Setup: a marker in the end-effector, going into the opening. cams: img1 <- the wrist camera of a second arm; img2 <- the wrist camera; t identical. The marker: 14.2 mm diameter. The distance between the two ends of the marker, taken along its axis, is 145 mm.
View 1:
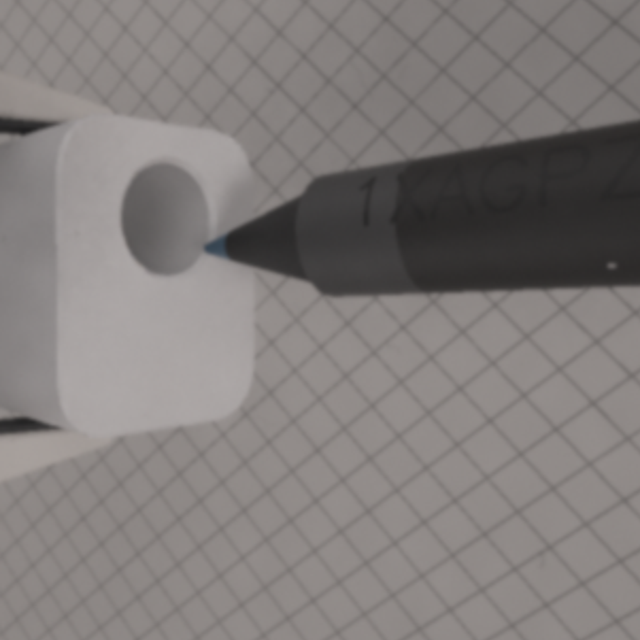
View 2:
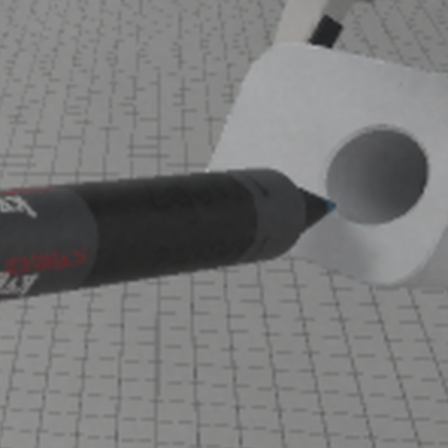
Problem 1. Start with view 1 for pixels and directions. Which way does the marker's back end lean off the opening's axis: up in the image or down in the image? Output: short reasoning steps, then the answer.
Leading end at (207, 248)
30 mm back along its center line: (419, 226)
If it were straight, that would be at (402, 239)
The difference has a component of 11.5 px up in the image
At about 9.65 px/mm, that's 11.5 / 9.65 = 1.2 mm
Its back end leans asin(1.2 / 30) = 2° that way, so its leading end points down in the image
Final answer: up

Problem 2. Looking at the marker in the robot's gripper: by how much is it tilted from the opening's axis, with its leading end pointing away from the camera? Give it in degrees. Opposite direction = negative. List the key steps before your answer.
If it were straight, the marker would be seen about 42° from end-on
It's seen about 48° from end-on
Its back end leans 48 - 42 = 6° farther from the camera, so its leading end points closer to the camera
Final answer: -6

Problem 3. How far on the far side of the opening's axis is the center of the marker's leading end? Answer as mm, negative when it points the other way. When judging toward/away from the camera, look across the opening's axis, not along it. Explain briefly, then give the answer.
View 1: leading end at (207, 248), opening at (171, 219)
View 2: leading end at (331, 206), opening at (372, 177)
Let g be the gap along the axis, d the offset away from view 1's camera, and s the offset downward in view 1
s ≈ 4.2 mm
In view 1 it looks 4.4 mm out along the axis: 0.63 g + 0.78 d - 0.03 s = 4.4
In view 2 it looks 5.2 mm across the axis (down is positive): 1.0 d - 0.1 s = 5.2
Solving: g = 0.2 mm, d = 5.6 mm
Final answer: +5.6

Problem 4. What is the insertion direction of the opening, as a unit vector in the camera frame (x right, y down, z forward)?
[-0.61, -0.01, 0.79]

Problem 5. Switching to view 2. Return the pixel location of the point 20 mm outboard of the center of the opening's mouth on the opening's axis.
(296, 168)

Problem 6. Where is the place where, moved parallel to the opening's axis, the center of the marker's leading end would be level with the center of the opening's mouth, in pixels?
(332, 206)

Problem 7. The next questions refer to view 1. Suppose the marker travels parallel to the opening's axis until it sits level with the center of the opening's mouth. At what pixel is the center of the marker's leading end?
(205, 248)

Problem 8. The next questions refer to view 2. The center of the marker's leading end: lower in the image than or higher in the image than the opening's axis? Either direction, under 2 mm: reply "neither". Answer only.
lower

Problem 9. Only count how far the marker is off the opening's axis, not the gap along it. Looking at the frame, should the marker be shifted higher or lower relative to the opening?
Higher
